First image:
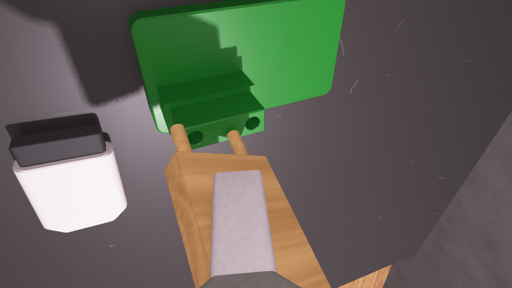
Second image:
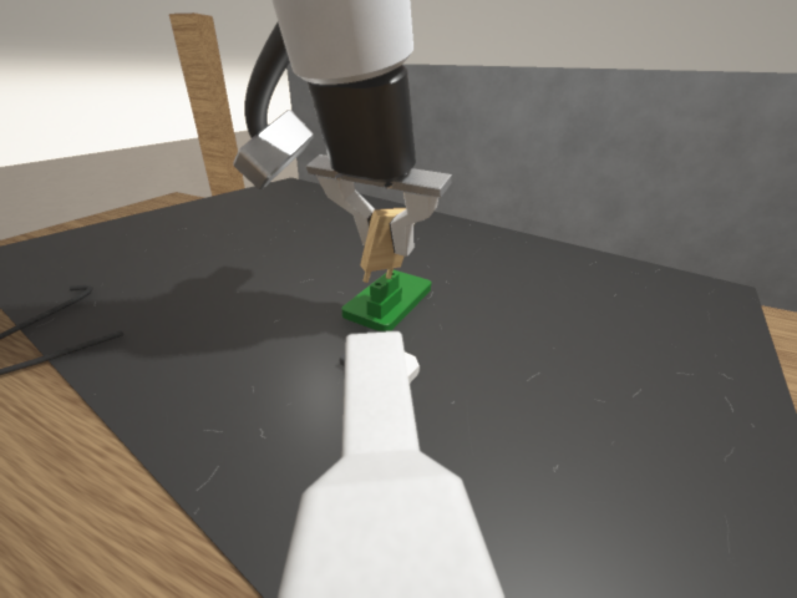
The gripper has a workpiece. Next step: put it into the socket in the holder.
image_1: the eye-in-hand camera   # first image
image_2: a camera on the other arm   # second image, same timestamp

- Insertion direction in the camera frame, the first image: [-0.40, -0.58, 0.71]
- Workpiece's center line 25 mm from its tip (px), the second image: (384, 252)
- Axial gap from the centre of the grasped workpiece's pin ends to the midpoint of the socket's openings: 2 mm
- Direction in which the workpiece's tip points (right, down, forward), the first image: [-0.37, -0.76, 0.53]
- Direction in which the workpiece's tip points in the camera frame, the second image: [-0.25, 0.74, 0.62]
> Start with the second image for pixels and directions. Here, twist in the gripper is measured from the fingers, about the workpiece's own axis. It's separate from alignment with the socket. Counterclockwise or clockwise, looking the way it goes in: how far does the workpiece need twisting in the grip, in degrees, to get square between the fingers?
counterclockwise, 28.3 degrees
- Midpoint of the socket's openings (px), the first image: (225, 130)
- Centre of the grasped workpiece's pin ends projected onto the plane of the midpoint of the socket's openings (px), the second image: (377, 281)
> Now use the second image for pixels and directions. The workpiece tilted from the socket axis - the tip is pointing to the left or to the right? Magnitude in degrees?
12.5 degrees left
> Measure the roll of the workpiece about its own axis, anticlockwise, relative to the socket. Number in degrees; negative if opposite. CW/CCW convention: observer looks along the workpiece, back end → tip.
-28.2
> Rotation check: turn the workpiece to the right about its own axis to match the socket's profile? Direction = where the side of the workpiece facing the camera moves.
Yes
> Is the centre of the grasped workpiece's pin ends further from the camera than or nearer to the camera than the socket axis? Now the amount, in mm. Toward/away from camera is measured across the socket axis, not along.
4 mm nearer
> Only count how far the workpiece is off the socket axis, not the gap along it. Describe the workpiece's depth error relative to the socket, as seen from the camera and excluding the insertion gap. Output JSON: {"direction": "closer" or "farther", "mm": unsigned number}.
{"direction": "closer", "mm": 4}
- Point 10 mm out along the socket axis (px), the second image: (385, 267)
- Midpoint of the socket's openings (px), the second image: (385, 278)
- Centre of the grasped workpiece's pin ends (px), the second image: (377, 279)
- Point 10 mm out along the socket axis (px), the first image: (235, 148)
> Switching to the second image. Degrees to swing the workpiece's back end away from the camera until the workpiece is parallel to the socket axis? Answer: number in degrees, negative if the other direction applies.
+8.6
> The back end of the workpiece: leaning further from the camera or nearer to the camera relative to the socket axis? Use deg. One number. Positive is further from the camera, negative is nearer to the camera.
-8.6
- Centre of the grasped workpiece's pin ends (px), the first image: (206, 130)
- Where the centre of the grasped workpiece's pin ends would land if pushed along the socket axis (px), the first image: (204, 127)
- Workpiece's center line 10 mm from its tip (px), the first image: (215, 155)
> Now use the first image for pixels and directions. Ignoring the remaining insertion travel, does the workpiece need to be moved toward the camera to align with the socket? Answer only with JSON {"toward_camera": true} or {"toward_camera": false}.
{"toward_camera": false}
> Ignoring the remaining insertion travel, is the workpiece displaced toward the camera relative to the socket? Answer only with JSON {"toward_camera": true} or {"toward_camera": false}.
{"toward_camera": true}
